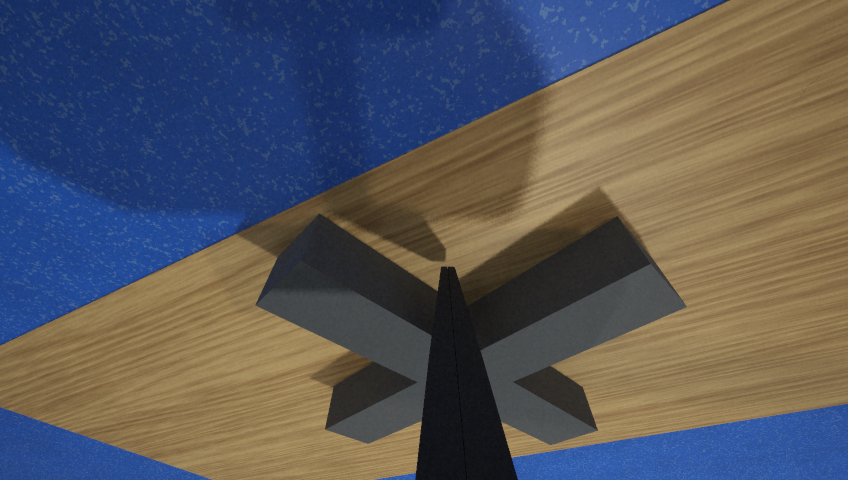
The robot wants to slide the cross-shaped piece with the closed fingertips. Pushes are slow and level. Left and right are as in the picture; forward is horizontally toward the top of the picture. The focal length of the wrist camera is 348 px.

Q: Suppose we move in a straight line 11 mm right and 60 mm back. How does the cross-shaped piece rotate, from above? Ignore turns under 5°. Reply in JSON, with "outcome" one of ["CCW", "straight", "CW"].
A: {"outcome": "straight"}
